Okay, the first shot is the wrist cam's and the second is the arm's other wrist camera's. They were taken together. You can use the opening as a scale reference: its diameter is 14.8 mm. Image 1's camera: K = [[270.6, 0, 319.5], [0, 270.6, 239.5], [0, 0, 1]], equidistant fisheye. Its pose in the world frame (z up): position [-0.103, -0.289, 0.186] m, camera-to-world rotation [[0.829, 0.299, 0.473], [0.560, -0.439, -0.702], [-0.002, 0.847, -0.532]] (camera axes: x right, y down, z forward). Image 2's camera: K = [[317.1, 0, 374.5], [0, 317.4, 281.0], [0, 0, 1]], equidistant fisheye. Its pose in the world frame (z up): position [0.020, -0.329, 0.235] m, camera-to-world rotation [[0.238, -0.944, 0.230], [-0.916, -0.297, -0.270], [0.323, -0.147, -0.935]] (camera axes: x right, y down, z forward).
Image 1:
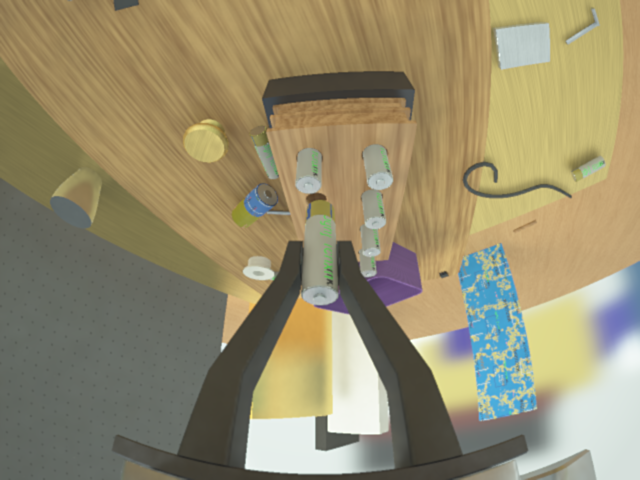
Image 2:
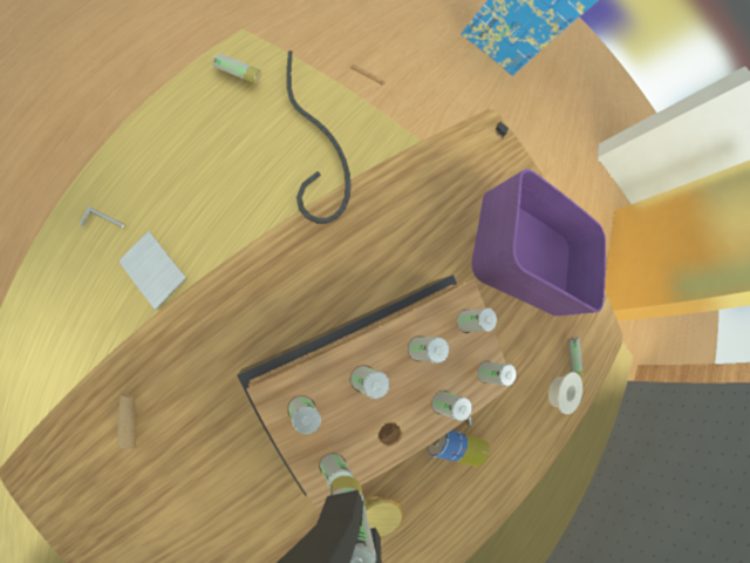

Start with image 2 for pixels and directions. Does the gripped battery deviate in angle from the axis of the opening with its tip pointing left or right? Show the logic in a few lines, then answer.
Tip at (345, 487)
30 mm back along its center line: (350, 526)
If it were straight, that would be at (364, 520)
The difference has a component of 14.5 px left
At about 2.59 px/mm, that's 14.5 / 2.59 = 5.6 mm
Its tail end leans asin(5.6 / 30) = 11° that way, so its tip points right
Final answer: right
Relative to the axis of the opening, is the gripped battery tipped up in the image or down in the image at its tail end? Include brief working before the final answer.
Tip at (345, 487)
30 mm back along its center line: (350, 526)
If it were straight, that would be at (364, 520)
The difference has a component of 4.2 px down in the image
At about 1.99 px/mm, that's 4.2 / 1.99 = 2.1 mm
Its tail end leans asin(2.1 / 30) = 4° that way, so its tip points up in the image
Final answer: down
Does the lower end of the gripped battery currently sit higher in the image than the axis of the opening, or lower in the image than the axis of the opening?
lower
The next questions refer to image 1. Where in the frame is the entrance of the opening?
(316, 200)
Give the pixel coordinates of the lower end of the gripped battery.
(320, 210)
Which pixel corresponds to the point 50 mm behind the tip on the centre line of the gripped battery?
(319, 296)
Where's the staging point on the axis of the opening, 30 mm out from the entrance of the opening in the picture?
(316, 235)
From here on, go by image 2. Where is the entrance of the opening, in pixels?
(390, 434)
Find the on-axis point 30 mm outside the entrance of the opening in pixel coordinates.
(411, 450)
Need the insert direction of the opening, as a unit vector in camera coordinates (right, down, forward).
[-0.32, 0.15, 0.94]
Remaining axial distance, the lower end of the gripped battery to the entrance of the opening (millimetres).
40.6 mm
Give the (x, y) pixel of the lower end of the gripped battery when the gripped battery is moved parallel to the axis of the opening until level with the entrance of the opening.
(328, 456)
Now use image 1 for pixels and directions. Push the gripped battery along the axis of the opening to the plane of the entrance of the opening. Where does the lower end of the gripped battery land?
(320, 158)
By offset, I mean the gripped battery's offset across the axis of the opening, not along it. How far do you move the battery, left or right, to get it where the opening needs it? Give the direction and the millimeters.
2.3 mm left
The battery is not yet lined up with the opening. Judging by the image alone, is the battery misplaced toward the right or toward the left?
Toward the right
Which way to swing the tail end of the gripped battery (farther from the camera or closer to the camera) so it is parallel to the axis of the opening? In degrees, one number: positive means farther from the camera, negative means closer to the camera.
12
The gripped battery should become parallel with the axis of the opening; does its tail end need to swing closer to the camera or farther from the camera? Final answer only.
farther
